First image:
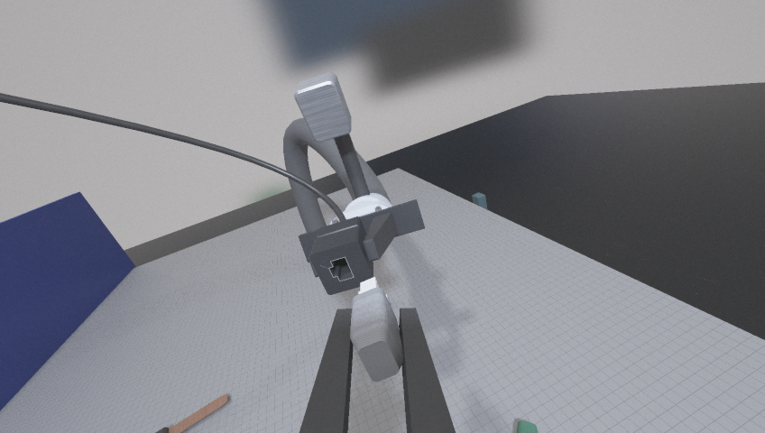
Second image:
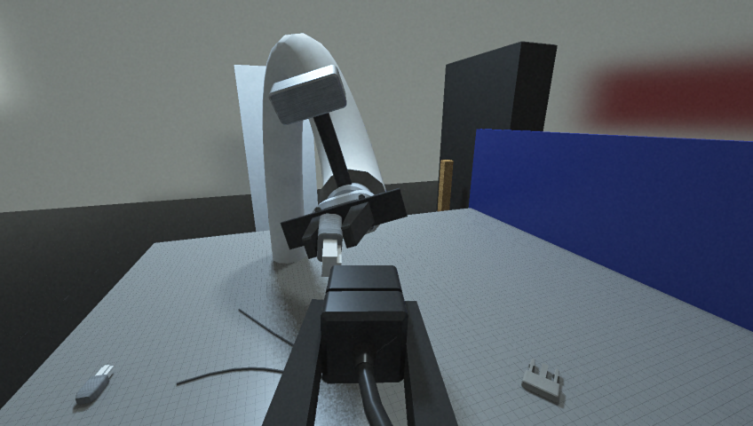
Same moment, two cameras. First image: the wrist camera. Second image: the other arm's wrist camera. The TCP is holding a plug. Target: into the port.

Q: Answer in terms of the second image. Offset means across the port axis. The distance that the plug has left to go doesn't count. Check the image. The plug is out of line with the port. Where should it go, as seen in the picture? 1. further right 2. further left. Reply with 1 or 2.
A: 1

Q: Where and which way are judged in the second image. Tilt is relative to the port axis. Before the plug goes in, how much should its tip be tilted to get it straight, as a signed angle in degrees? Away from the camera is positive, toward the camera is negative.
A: -10°

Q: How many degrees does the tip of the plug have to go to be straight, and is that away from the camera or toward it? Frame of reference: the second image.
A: 10°, toward the camera

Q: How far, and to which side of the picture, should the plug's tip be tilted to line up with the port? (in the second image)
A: 6° to the left

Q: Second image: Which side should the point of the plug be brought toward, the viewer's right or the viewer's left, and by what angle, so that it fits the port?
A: The viewer's left, 6°
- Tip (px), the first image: (373, 291)
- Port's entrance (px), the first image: (342, 269)
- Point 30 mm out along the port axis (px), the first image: (336, 312)
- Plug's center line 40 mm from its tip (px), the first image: (378, 357)
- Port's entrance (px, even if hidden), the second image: (363, 295)
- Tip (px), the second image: (329, 267)
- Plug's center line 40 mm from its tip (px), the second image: (330, 224)
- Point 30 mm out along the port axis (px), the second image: (363, 260)
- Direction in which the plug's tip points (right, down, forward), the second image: [0.13, 0.46, -0.88]
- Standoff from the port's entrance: 23.3 mm
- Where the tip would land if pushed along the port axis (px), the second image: (322, 295)
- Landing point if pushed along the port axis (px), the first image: (372, 260)
